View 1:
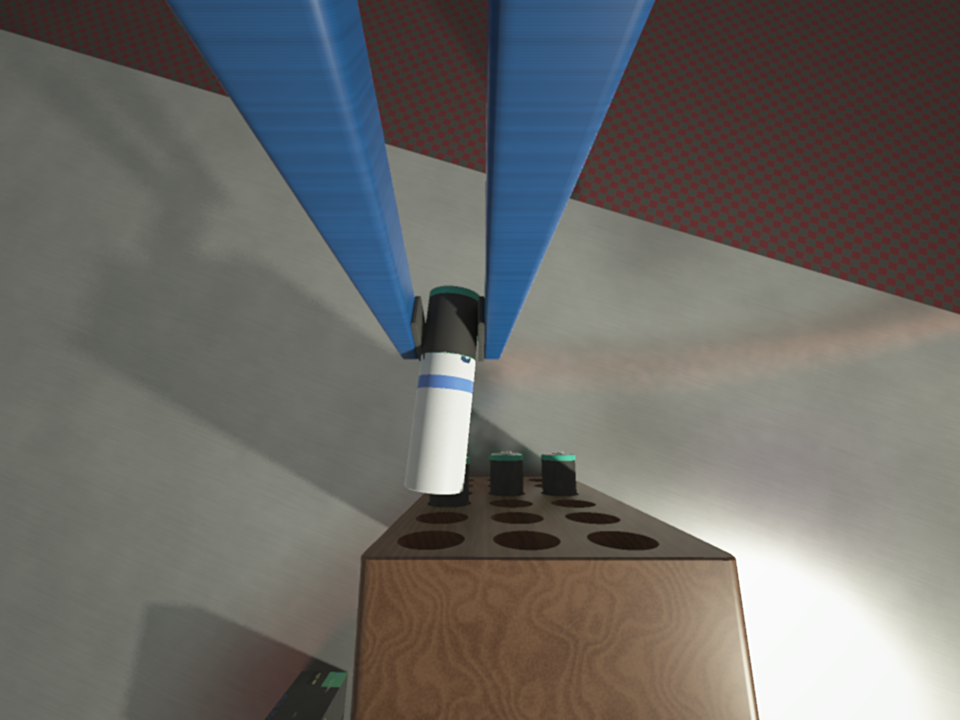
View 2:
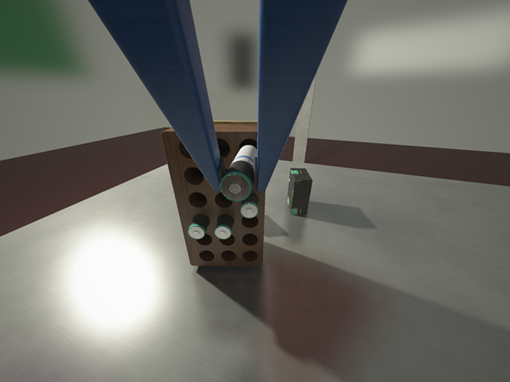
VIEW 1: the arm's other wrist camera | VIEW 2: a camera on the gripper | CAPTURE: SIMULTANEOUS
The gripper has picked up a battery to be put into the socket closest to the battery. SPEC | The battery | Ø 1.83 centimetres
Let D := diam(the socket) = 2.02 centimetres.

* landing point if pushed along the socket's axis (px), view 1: [432, 537]
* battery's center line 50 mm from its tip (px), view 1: [451, 336]
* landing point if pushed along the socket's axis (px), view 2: [249, 151]
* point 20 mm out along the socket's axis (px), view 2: [248, 155]
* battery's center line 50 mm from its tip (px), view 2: [239, 177]
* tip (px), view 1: [433, 488]
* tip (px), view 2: [249, 155]
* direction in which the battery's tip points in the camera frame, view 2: [0.09, -0.46, 0.88]
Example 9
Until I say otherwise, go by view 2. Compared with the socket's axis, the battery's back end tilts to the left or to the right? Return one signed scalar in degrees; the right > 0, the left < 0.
-5
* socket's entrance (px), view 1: [431, 539]
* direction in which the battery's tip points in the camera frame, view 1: [-0.09, 0.97, -0.21]
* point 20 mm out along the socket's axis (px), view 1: [433, 469]
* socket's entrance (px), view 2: [249, 149]
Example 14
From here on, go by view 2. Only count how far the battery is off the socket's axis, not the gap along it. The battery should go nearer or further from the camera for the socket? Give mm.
Nearer, 1.8 mm.
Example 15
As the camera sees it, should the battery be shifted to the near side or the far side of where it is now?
the near side
